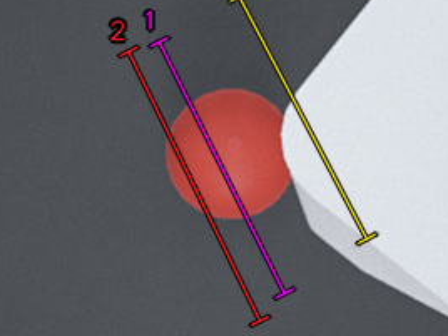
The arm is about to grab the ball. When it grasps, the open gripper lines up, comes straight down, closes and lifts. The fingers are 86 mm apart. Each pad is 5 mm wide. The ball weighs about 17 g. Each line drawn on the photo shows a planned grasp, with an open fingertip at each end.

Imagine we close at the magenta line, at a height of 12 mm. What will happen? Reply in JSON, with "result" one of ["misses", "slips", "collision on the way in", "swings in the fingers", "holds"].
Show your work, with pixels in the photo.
Open fingertips: (159, 42) and (284, 293)
Way in: clear.
The fingers overlap it by 26 mm from their tips.
Width at the pads: 37 mm
Once gripped, the pads press on it about 10° from head-on.
Weight: about 17 g
Center of mass: (230, 153), 4 mm horizontally from the middle of where it's gripped
The pads can hold that.
Answer: {"result": "holds"}
